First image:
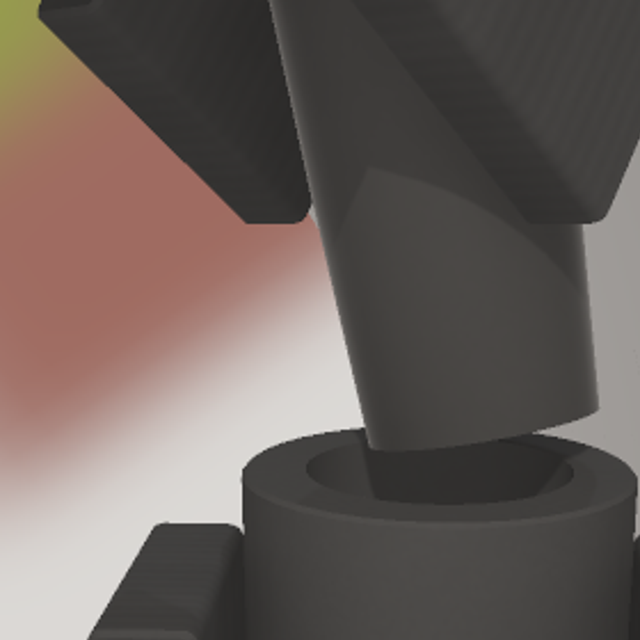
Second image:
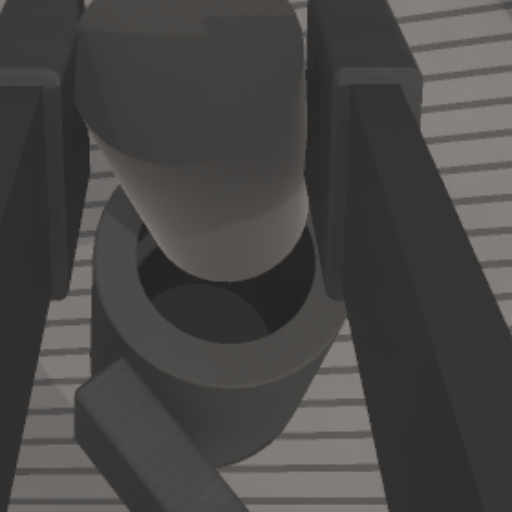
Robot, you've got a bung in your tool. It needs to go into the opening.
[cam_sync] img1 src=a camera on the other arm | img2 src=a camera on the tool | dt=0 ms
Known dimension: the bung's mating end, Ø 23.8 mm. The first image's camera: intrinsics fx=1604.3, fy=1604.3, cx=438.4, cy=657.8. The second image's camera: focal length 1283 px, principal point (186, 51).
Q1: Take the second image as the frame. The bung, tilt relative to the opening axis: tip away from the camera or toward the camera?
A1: Away
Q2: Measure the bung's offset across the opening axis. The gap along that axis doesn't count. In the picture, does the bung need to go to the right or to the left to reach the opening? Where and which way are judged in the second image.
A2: It needs to go to the right.
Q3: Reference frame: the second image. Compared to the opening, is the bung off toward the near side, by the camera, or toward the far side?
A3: Toward the far side, 6.0 mm.
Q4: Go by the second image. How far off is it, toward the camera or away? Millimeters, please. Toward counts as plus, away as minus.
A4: -6.0 mm
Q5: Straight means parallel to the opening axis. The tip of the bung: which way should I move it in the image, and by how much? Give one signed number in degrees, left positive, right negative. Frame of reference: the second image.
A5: 11°
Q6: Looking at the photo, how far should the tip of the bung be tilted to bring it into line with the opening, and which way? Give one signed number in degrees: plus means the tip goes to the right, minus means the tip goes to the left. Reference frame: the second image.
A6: -11°
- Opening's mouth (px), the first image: (440, 468)
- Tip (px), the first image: (483, 425)
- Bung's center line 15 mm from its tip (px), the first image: (457, 261)
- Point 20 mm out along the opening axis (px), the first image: (444, 242)
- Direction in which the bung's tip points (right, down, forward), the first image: [0.17, 0.95, 0.26]
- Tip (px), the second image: (227, 204)
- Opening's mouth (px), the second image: (226, 255)
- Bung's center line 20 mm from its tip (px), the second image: (210, 145)
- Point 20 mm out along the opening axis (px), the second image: (242, 194)
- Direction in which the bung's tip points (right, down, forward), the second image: [0.13, 0.47, 0.87]
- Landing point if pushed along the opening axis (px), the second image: (225, 213)
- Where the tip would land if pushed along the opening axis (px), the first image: (482, 456)
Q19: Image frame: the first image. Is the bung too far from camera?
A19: Yes
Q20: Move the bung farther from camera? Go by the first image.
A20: No
